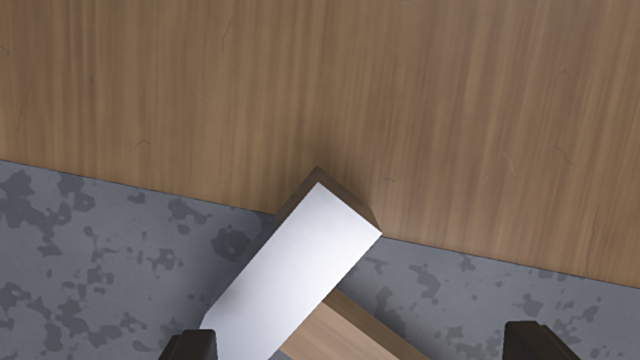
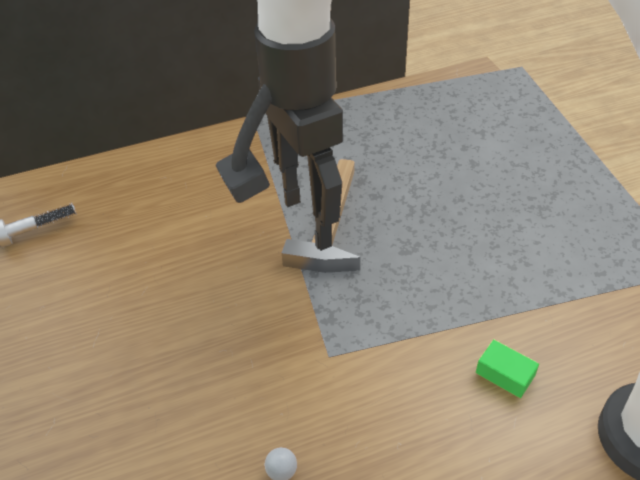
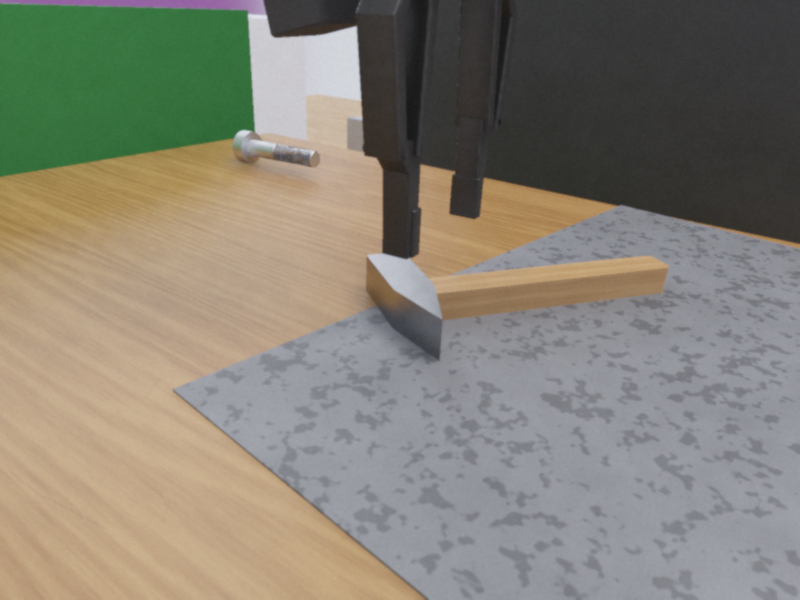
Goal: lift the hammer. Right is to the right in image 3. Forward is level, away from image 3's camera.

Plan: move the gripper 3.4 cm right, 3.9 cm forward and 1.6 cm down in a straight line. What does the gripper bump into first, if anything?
Nothing
